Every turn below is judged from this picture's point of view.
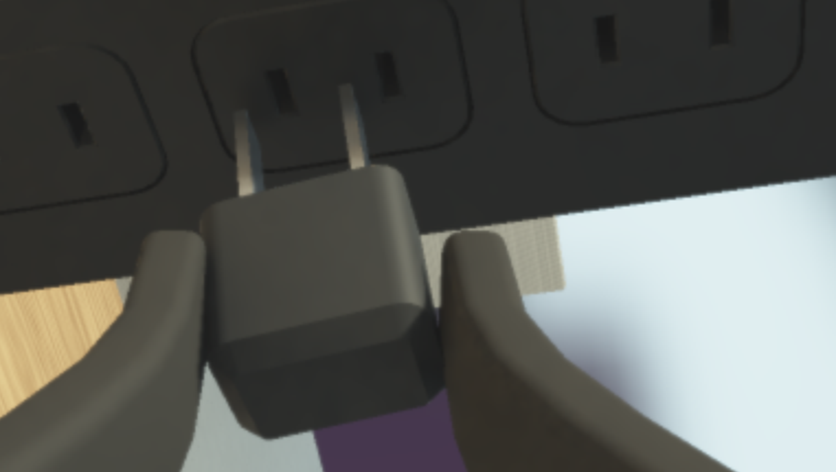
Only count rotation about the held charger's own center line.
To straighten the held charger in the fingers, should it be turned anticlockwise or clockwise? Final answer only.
clockwise
